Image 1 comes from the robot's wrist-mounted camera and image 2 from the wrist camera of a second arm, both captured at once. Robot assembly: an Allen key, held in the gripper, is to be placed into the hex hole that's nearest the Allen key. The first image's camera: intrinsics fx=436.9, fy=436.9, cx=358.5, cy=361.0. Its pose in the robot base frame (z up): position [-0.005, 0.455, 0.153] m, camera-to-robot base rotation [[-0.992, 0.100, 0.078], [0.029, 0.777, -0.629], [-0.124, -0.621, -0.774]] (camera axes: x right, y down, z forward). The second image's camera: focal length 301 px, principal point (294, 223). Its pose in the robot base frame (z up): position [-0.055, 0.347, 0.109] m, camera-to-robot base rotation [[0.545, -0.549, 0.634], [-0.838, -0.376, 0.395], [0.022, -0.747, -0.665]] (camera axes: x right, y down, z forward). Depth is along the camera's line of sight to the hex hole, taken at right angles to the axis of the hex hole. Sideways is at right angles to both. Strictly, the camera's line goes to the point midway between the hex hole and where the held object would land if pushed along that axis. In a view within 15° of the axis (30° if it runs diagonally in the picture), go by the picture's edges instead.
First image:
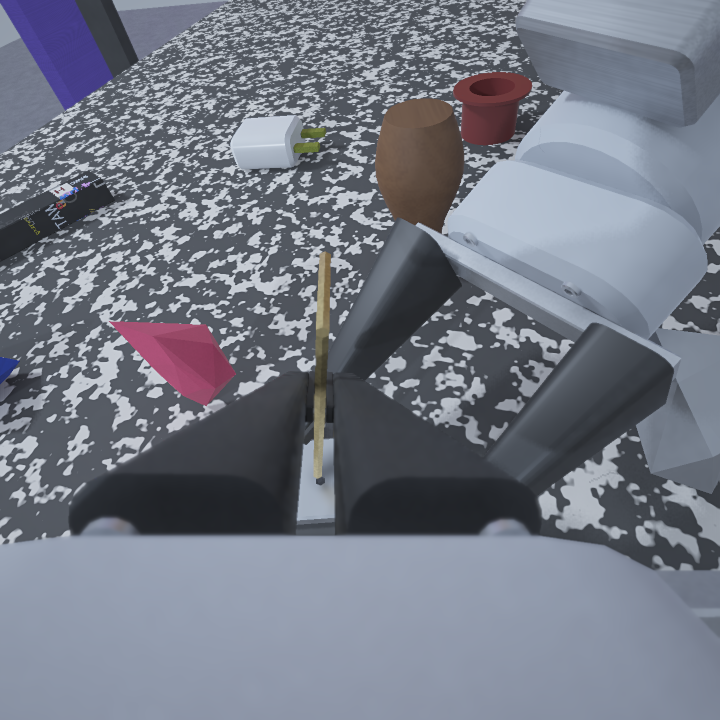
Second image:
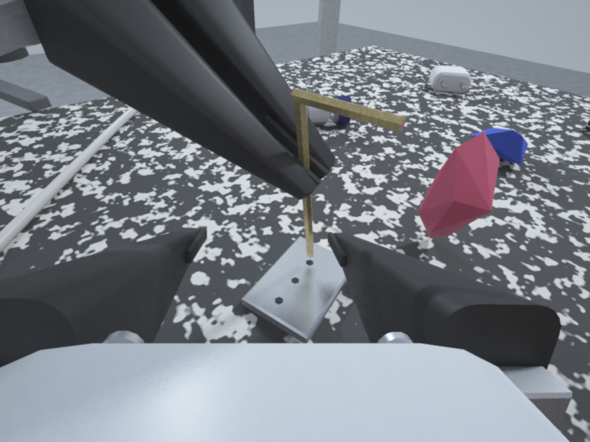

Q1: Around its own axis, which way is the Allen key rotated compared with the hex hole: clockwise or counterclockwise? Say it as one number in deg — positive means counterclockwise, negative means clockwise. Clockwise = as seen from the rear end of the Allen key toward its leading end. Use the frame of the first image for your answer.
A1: 0

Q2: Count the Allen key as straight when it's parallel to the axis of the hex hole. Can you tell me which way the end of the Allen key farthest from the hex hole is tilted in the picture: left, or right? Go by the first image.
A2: Right

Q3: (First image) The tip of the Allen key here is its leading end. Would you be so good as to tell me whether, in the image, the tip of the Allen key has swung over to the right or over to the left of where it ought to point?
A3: It has swung 12° over to the left.
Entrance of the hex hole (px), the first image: (320, 480)
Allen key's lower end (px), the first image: (317, 474)
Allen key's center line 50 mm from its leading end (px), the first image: (320, 390)
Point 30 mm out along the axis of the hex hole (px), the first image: (301, 441)
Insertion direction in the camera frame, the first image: [0.12, 0.62, 0.77]
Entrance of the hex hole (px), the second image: (309, 262)
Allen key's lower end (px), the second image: (310, 254)
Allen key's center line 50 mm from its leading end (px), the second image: (304, 169)
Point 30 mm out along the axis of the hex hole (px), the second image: (314, 211)
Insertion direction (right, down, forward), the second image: [-0.02, 0.75, 0.67]
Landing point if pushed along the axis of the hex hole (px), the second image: (309, 262)
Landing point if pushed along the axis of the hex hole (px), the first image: (320, 480)

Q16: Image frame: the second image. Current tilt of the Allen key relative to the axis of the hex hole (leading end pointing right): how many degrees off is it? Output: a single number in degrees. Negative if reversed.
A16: 5

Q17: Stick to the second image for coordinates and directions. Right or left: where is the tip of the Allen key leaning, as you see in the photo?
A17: right
